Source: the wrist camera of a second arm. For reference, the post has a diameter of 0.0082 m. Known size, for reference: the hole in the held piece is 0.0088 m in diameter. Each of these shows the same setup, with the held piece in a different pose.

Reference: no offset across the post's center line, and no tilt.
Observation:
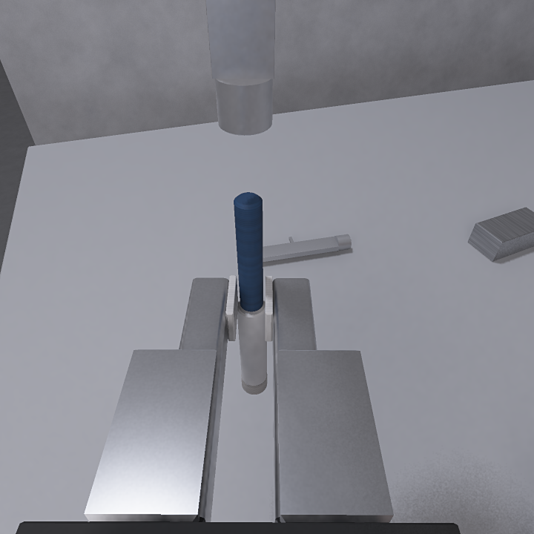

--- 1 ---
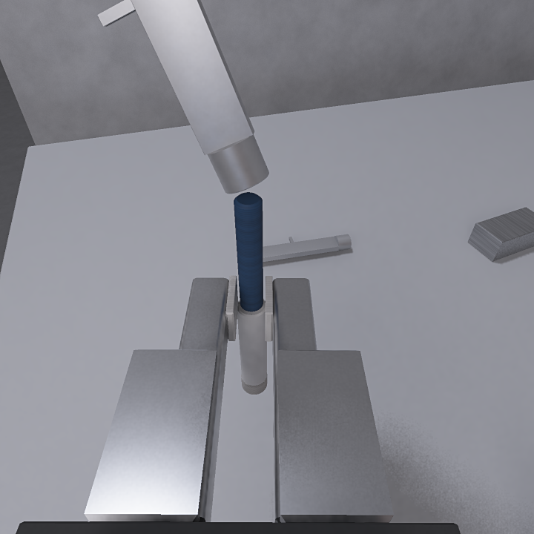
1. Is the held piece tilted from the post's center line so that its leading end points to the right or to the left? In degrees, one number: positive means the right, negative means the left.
21.8
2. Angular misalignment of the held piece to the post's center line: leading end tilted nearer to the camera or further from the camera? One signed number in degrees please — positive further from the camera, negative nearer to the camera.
-17.1
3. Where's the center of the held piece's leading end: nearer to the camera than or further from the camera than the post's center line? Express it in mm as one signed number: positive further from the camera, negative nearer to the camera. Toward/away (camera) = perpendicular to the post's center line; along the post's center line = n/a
0

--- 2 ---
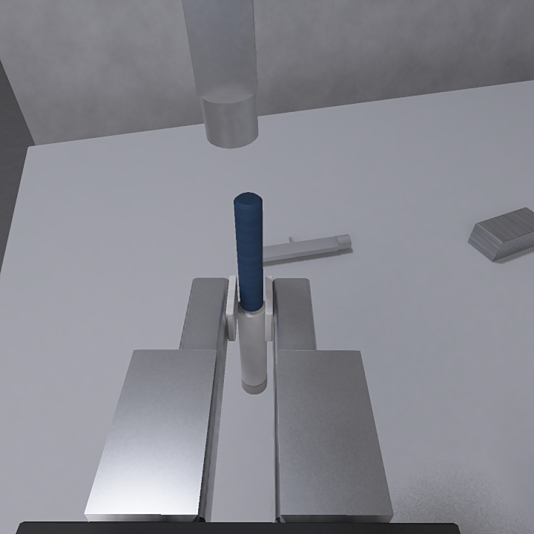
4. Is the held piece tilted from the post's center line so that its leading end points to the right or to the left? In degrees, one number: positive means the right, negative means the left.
2.4
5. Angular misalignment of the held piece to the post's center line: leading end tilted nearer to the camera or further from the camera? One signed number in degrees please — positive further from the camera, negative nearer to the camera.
4.1
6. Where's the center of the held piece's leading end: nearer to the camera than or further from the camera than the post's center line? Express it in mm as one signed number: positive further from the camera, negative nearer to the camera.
1

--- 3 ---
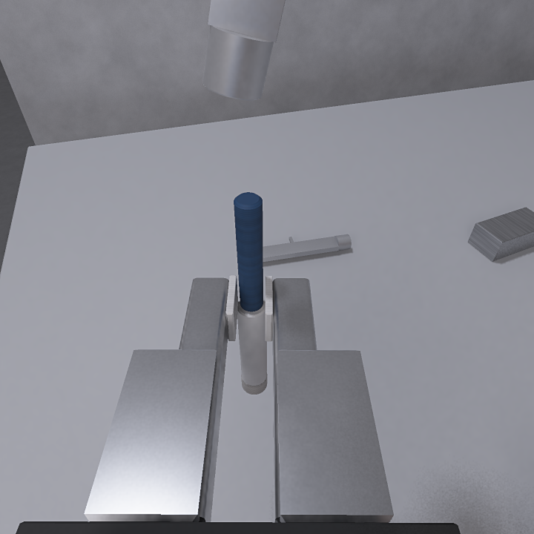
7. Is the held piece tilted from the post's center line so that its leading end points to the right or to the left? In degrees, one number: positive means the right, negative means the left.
-13.6
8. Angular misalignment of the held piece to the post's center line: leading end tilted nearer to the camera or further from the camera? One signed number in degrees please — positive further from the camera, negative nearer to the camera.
-5.4
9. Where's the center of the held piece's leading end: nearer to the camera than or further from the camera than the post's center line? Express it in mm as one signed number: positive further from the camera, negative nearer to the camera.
-5

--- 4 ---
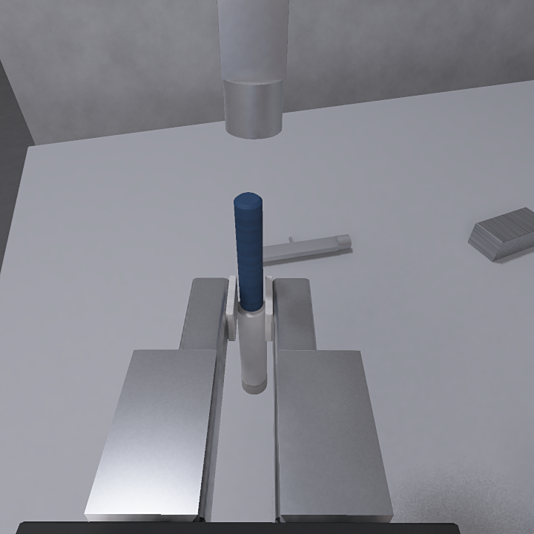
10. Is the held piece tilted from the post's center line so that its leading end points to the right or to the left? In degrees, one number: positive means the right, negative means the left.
-0.9
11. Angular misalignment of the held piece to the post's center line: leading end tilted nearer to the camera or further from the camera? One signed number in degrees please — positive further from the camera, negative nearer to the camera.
-5.6
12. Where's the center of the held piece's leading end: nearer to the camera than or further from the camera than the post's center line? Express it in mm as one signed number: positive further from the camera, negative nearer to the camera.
-6

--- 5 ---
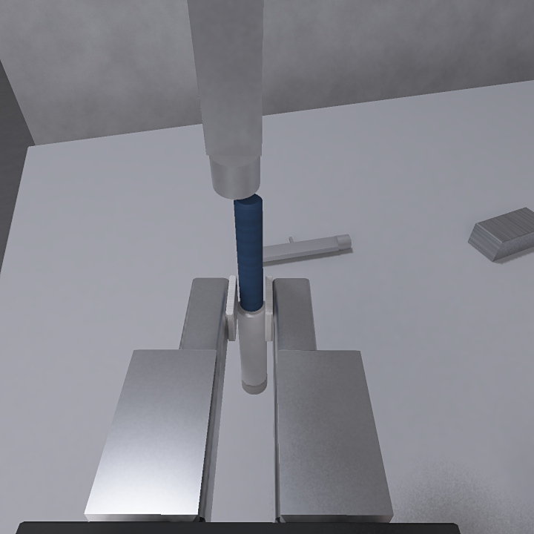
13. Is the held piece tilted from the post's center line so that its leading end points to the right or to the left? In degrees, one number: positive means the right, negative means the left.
-0.2
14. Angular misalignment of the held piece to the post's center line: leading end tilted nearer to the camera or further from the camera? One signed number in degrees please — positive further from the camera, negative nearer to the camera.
11.4
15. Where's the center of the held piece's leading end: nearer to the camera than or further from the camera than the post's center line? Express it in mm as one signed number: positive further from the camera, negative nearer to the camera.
1

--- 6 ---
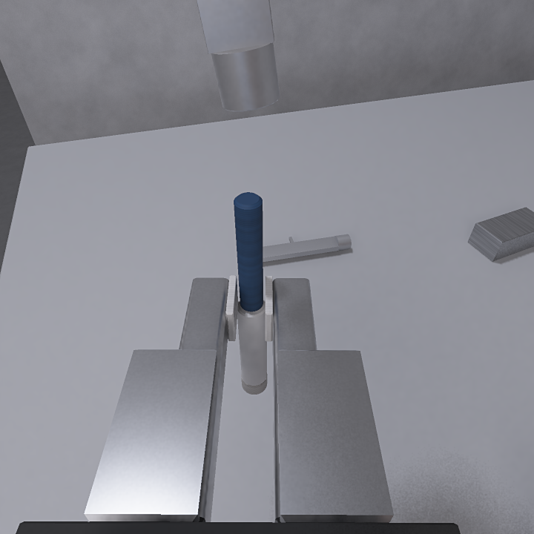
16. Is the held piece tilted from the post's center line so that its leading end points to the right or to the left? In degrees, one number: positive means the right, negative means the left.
8.7
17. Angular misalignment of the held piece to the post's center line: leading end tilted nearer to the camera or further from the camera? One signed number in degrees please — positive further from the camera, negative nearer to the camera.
-5.7
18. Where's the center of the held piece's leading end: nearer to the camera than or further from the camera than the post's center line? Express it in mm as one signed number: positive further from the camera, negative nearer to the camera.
-4

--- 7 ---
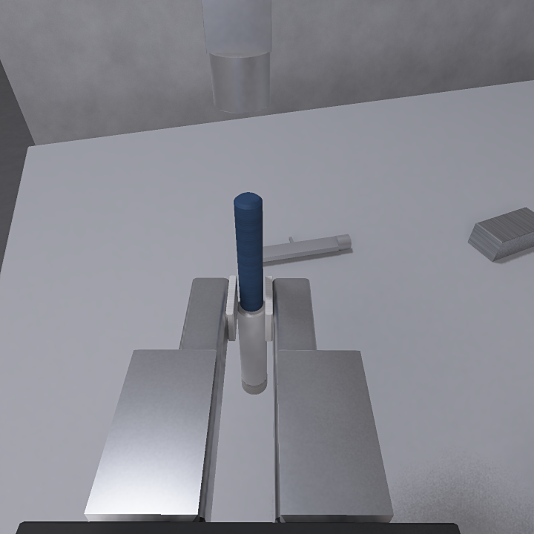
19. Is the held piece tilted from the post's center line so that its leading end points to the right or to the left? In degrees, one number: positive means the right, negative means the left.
0.7
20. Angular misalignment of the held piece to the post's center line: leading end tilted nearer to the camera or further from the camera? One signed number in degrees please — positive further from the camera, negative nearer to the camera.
-2.2
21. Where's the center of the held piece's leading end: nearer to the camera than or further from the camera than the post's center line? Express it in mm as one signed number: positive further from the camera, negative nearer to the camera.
-1
